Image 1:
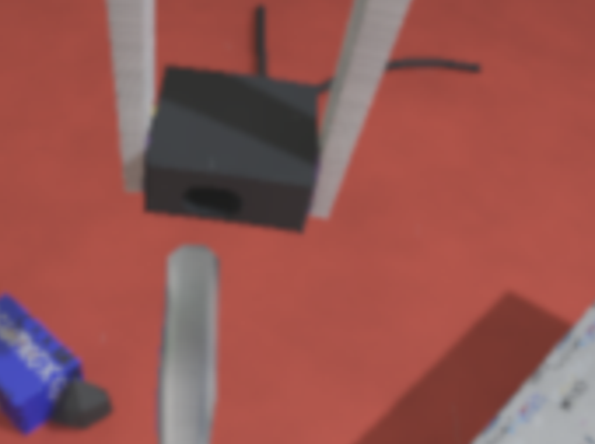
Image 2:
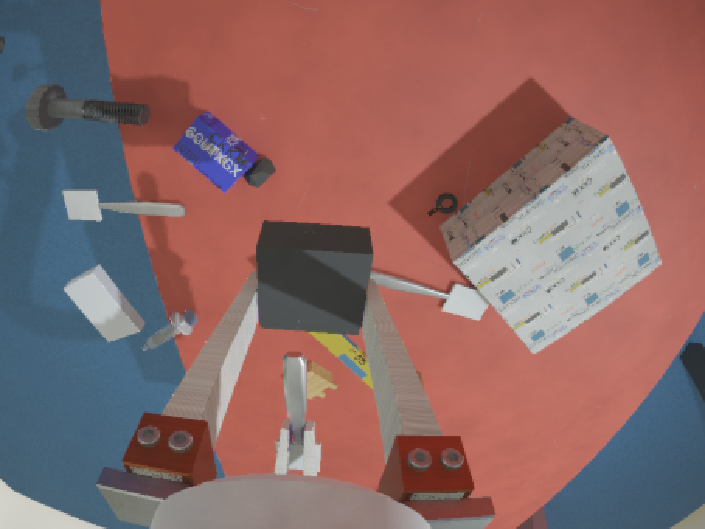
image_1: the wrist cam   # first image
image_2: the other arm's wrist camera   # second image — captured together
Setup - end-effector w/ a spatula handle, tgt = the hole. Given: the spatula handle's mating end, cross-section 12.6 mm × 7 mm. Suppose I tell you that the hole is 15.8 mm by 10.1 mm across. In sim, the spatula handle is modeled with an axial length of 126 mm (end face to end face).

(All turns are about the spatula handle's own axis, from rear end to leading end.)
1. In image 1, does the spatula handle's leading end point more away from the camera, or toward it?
Away

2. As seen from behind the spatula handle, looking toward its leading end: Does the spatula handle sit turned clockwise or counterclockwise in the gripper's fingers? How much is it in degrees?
0°
